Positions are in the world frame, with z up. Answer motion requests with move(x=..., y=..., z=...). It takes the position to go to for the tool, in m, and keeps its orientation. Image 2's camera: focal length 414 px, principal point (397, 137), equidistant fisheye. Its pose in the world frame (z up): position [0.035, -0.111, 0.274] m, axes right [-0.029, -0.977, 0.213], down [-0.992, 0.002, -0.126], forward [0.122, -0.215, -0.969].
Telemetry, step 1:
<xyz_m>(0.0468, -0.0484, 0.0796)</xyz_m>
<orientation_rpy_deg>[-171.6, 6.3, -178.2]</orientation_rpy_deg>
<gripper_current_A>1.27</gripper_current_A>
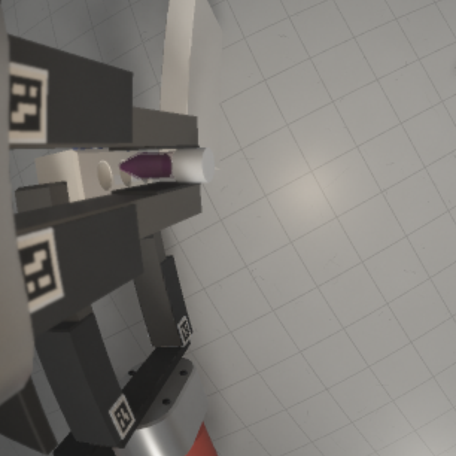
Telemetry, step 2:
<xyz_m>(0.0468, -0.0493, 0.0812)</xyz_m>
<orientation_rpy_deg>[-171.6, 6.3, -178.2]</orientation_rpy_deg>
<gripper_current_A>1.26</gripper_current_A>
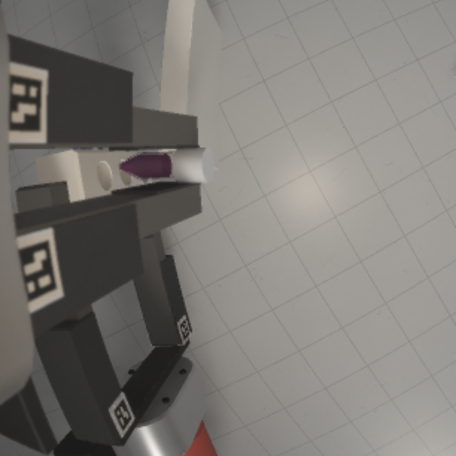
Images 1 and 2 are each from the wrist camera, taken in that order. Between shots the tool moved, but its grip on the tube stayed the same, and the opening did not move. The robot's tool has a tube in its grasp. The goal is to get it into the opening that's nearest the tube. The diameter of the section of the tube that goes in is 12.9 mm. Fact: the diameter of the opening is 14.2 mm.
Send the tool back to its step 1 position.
move(x=0.0468, y=-0.0484, z=0.0796)
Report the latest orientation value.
[-171.6, 6.3, -178.2]
